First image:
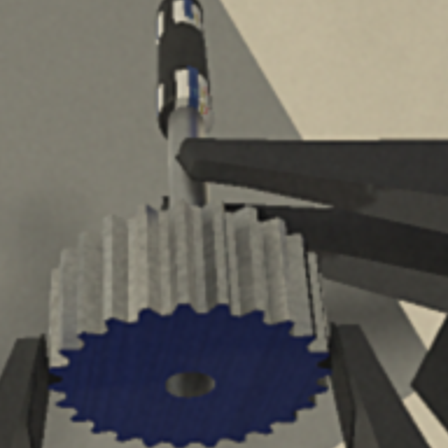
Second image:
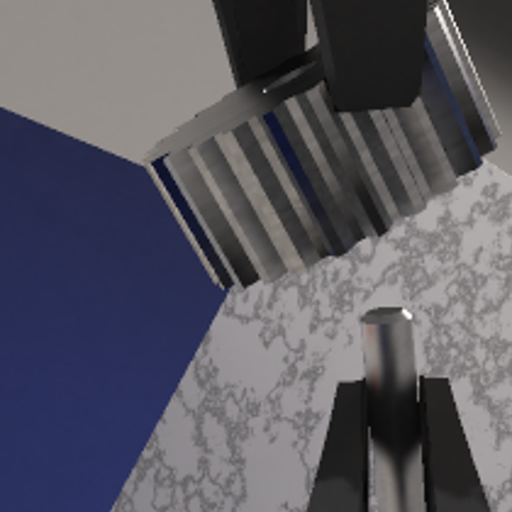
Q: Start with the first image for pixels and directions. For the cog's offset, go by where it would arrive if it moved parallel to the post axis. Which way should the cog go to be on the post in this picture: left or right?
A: right

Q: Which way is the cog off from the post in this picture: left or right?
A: left

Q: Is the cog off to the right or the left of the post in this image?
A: The left

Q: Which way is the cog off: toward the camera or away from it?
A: Away from the camera, 3 mm.

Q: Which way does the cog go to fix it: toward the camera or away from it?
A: Toward the camera, 3 mm.

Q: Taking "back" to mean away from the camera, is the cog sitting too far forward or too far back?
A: too far back

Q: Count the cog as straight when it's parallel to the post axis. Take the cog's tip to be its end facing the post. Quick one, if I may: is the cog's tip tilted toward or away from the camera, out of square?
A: Toward

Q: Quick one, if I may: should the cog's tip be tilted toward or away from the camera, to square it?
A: Away
